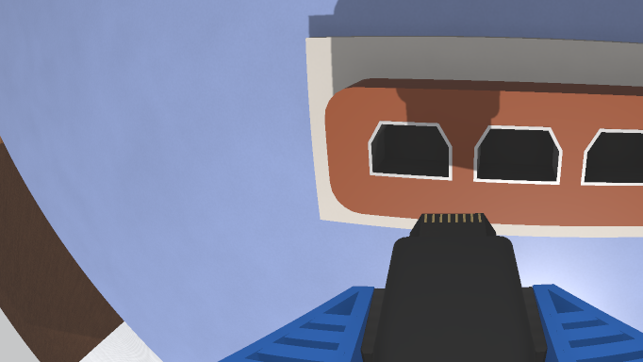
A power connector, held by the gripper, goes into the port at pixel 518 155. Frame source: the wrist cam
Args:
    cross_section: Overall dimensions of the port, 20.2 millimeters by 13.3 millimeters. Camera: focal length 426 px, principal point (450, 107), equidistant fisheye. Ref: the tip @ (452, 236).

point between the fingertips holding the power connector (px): (453, 305)
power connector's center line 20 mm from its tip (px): (453, 293)
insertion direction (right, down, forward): [0.13, -0.22, 0.97]
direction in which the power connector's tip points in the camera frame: [0.00, -0.28, 0.96]
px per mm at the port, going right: 4.0
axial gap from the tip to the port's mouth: 14.2 mm
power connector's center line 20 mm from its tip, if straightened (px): (439, 288)
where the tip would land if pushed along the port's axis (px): (459, 209)
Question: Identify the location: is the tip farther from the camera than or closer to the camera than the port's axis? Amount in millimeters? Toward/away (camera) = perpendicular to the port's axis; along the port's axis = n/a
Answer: 16.8 mm farther
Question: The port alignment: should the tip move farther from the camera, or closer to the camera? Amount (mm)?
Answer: 16.8 mm closer
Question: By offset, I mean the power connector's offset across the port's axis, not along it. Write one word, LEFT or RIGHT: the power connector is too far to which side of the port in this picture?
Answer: LEFT
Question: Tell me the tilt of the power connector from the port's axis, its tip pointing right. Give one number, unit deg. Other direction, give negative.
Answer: -7.8
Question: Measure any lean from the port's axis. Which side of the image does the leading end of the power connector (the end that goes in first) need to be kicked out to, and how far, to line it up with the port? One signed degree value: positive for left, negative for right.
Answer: -7.8°
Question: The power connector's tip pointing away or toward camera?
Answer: toward
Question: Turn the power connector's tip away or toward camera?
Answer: away
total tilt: 8.3 degrees
